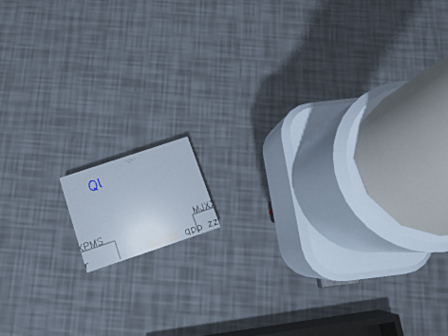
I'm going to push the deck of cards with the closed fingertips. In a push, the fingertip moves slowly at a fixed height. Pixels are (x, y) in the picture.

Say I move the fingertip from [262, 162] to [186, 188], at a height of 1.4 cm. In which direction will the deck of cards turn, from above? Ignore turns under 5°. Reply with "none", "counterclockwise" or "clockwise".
none
